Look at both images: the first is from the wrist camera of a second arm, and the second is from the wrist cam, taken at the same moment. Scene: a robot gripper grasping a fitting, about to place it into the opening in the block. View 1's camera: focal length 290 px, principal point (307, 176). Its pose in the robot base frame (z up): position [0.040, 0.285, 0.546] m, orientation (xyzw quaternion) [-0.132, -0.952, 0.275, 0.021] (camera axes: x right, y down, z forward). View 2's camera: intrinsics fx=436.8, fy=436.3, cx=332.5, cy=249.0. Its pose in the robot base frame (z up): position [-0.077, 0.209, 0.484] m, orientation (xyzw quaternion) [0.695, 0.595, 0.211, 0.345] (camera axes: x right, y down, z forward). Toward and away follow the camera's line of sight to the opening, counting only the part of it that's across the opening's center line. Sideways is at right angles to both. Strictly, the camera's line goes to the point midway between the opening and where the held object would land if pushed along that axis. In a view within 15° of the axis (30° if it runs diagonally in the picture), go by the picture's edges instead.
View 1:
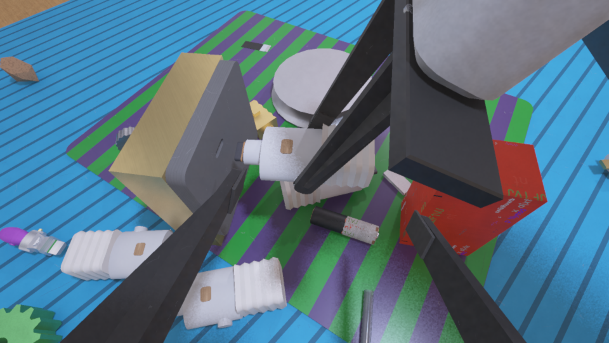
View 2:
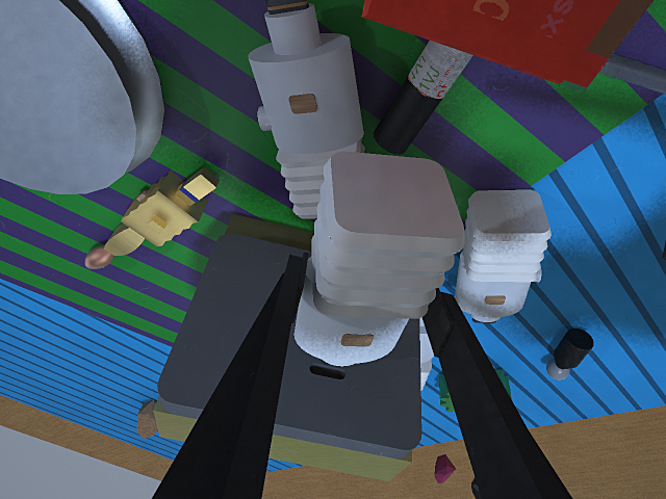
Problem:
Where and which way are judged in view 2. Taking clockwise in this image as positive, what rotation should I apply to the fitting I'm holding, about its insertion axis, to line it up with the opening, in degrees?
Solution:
+10°
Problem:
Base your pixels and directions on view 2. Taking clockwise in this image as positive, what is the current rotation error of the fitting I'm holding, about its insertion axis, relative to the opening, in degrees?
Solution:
-10°
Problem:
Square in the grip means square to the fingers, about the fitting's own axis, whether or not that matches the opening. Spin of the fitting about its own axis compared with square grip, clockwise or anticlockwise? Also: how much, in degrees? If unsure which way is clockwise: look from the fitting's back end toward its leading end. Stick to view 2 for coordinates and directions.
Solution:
10 degrees anticlockwise
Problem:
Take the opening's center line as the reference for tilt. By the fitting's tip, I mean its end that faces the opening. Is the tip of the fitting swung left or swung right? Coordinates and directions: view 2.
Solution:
It's swung right.
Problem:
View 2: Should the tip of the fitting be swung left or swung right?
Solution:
It should be swung left.
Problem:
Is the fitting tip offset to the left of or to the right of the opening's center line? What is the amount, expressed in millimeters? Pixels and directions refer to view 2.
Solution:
1.6 mm right
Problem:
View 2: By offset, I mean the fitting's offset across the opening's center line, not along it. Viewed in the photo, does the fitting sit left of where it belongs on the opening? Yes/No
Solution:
No
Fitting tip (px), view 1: (236, 151)
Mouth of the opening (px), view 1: (219, 148)
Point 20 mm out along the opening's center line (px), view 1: (251, 151)
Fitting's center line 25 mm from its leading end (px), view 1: (278, 153)
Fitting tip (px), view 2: (337, 360)
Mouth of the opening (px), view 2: (327, 371)
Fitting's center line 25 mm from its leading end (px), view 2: (350, 322)
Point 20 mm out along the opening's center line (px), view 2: (339, 345)
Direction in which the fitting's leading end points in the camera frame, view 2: [-0.15, 0.65, 0.74]
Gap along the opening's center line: 11.2 mm
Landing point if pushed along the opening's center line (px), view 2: (331, 374)
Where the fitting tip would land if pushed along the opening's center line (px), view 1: (218, 149)
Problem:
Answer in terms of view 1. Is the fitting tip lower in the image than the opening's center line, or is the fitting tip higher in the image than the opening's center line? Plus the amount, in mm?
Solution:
0.7 mm lower
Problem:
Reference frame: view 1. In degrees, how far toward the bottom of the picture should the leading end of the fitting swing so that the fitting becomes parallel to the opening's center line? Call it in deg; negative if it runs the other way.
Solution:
-3
